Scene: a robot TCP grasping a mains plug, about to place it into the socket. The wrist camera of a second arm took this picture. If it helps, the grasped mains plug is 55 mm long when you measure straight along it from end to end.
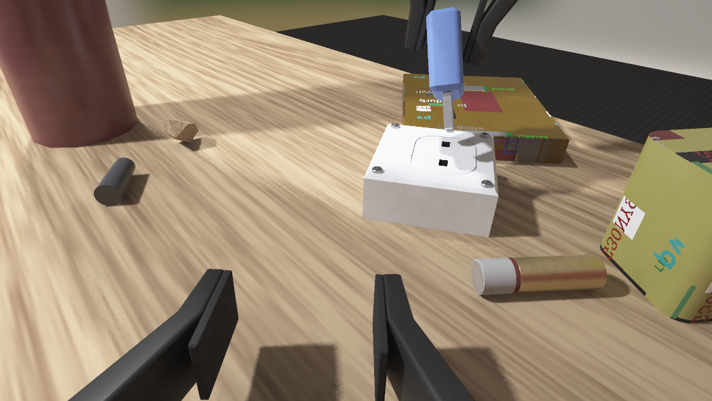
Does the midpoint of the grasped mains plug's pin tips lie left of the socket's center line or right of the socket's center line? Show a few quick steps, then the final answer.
Lower end at (449, 130), socket at (444, 153)
Gap along the axis ≈ 12.5 mm
Pushed straight in, it lands at (446, 152)
Its miss has a component of 1.7 px right
Scale that way ≈ 1.93 px/mm
Offset = 1.7 / 1.93 = 0.9 mm
=> Right

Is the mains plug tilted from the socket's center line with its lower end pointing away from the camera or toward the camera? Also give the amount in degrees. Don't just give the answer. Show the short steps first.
If it were straight, the mains plug would be seen about 67° from end-on
It's seen about 94° from end-on
Its top leans 94 - 67 = 27° away from the camera, so its lower end points toward the camera
=> 27° toward

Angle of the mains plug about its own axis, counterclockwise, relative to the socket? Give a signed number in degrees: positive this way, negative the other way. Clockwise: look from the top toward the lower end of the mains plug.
-1

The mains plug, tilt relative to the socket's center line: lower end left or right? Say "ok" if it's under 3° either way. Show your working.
Lower end at (449, 130)
50 mm back along its center line: (445, 30)
If it were straight, that would be at (465, 26)
The difference has a component of 20.3 px left
At about 2.16 px/mm, that's 20.3 / 2.16 = 9.4 mm
Its top leans asin(9.4 / 50) = 11° that way, so its lower end points right
=> Right
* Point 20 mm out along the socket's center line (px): (449, 117)
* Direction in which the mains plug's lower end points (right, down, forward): [0.06, 0.99, 0.08]
